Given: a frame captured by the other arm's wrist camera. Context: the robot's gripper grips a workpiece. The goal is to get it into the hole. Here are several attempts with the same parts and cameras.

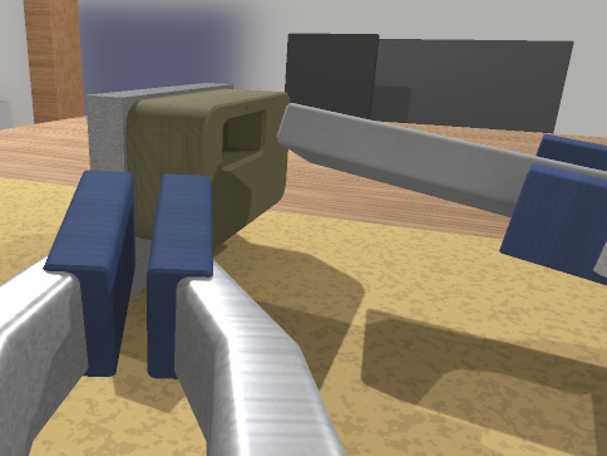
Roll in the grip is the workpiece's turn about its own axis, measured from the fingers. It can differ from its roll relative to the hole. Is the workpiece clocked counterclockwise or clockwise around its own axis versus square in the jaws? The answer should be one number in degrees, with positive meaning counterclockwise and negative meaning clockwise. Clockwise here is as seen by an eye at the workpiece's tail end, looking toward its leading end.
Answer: -23

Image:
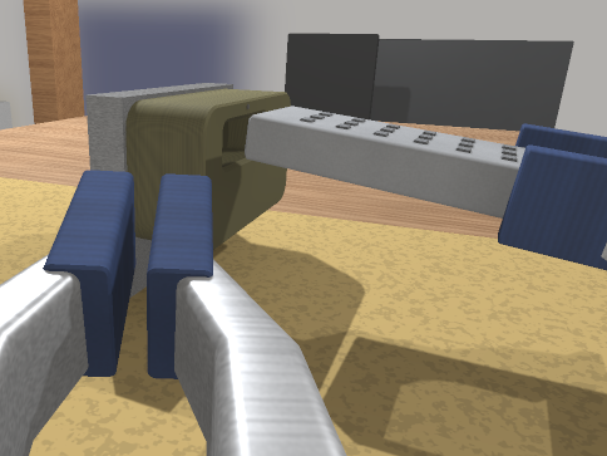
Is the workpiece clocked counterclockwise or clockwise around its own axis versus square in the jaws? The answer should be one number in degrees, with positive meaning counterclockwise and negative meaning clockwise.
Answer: 0

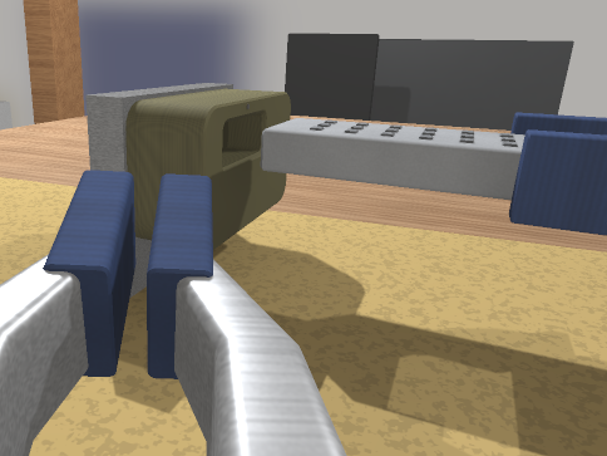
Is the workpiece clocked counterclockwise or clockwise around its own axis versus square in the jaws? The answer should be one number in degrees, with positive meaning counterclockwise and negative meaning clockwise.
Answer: 0

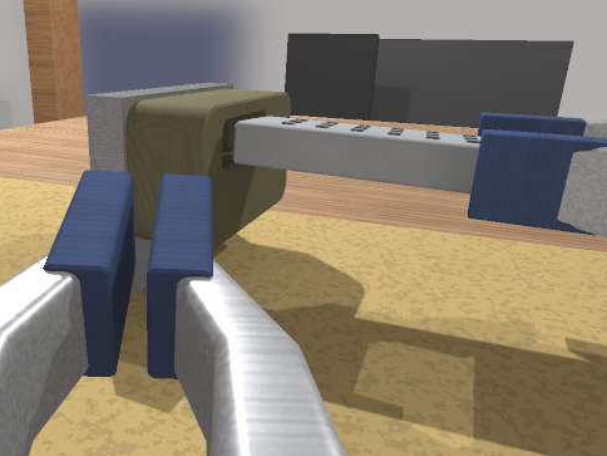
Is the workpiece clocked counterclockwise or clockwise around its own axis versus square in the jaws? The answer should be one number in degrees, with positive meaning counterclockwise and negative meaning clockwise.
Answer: -3

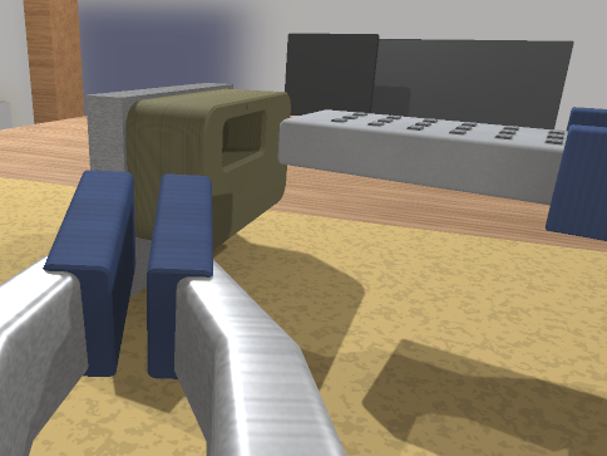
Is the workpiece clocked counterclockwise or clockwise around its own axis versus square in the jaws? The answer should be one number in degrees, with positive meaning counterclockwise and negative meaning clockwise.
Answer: 0

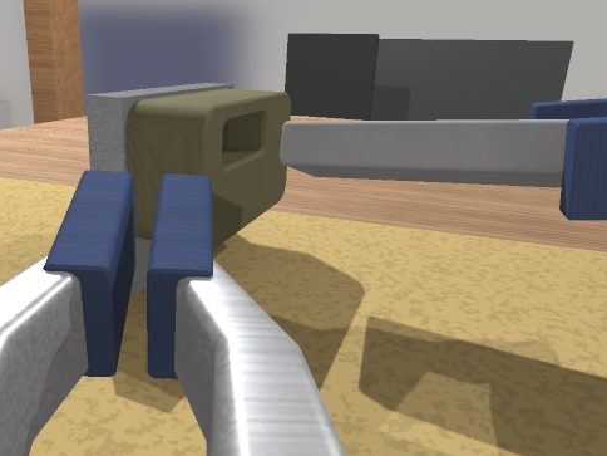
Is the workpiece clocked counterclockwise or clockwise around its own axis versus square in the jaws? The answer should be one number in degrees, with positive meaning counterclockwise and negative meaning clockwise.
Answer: -18

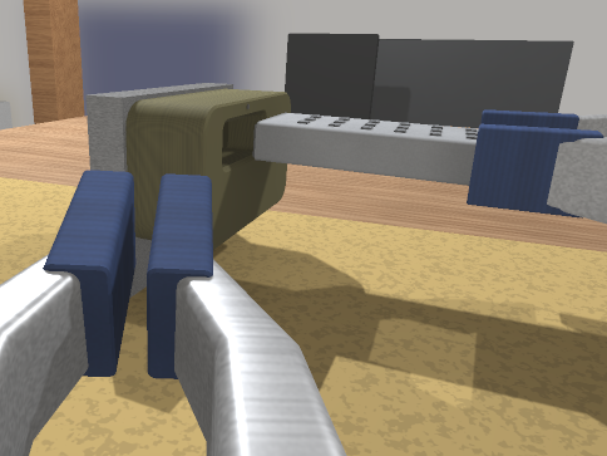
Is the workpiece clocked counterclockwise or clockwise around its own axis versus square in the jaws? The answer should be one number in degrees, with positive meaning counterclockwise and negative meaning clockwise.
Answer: 0

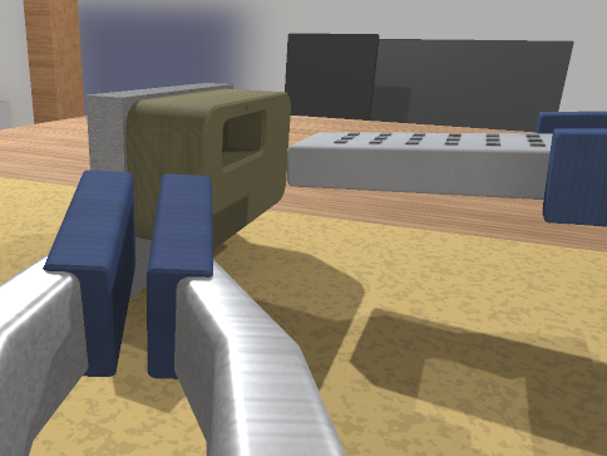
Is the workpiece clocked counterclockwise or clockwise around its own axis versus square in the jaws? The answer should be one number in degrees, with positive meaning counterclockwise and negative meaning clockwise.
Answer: 0
